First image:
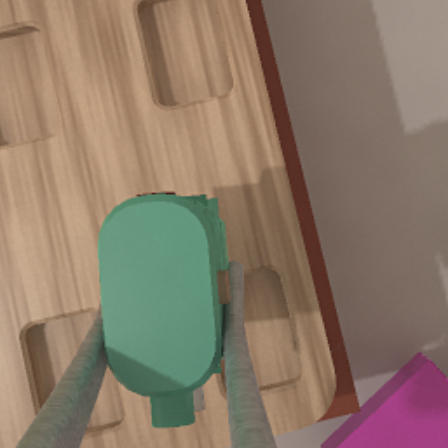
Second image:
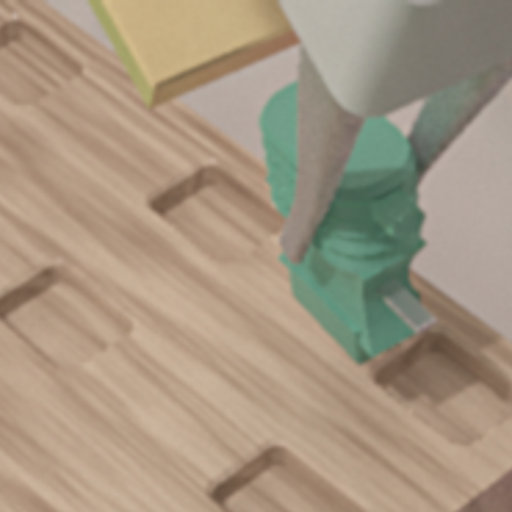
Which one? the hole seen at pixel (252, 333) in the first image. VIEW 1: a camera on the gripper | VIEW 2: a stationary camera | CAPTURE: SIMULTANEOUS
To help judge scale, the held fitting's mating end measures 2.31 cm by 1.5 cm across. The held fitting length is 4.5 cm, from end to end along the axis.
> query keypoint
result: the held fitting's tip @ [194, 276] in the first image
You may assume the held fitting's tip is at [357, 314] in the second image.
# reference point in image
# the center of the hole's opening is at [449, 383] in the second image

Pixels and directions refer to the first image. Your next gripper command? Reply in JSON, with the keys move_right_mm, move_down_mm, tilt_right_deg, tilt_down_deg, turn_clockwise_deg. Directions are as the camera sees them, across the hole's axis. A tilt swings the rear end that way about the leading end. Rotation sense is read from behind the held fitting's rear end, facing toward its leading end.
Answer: {"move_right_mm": 12.0, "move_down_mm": 13.6, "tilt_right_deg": 2, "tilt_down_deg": 0, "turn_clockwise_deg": -8}

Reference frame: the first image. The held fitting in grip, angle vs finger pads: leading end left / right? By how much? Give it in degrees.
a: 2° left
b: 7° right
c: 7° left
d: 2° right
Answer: d
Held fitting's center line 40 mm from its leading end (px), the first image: [162, 292]
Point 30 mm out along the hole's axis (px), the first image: [249, 353]
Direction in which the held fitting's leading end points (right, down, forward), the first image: [0.04, 0.07, 1.00]
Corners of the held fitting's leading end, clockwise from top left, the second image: [293, 297], [355, 263], [421, 330], [359, 366]
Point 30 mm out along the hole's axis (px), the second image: [447, 270]
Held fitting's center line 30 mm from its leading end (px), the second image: [343, 196]
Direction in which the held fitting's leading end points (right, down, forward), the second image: [0.07, 0.54, 0.84]
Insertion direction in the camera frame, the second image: [0.04, 0.57, 0.82]
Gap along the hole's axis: 14 mm
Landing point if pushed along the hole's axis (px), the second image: [360, 363]
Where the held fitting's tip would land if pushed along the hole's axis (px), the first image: [199, 272]
